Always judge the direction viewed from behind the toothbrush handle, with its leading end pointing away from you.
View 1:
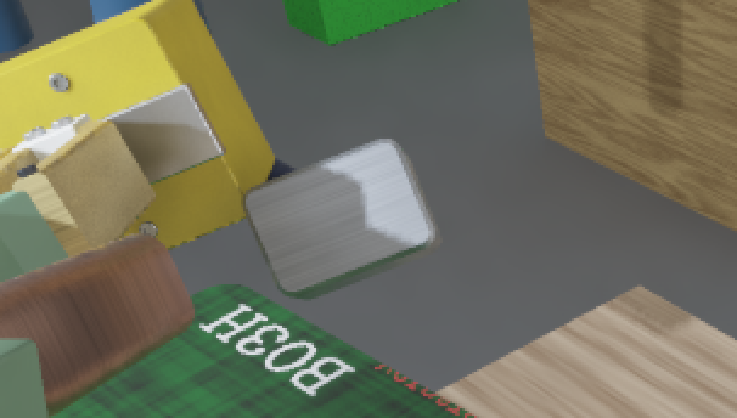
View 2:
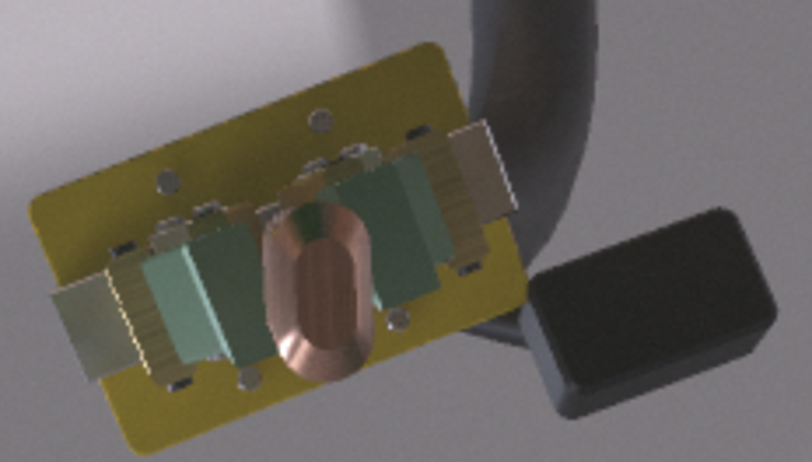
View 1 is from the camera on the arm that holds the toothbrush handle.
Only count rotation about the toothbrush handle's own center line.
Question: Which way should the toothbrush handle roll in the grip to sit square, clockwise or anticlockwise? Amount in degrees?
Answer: clockwise, 19°
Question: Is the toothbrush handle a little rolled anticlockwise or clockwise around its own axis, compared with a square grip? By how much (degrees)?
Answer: anticlockwise, 19°
